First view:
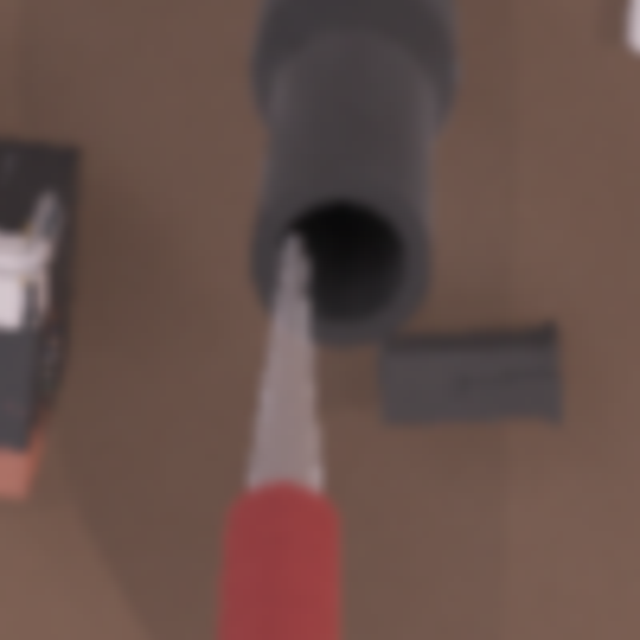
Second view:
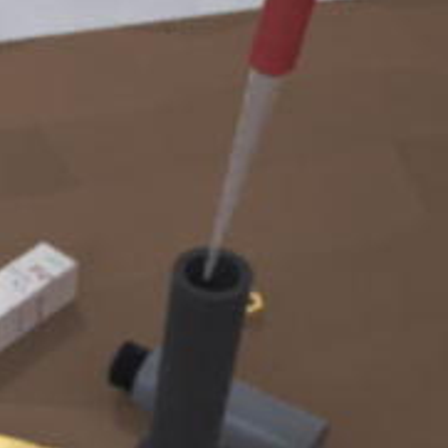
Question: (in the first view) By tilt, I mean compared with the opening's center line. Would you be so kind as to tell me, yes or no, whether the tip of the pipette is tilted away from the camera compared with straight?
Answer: No

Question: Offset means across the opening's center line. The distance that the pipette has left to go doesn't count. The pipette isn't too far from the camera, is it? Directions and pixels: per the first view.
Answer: No, it isn't.

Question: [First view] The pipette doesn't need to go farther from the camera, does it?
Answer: Yes, it does.

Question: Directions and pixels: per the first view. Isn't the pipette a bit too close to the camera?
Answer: Yes

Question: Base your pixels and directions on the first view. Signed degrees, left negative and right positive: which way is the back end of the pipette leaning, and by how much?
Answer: +1.8°

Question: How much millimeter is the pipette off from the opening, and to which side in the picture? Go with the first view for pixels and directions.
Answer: 4 mm to the left

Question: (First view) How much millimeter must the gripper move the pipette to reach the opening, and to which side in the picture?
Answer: 4 mm to the right
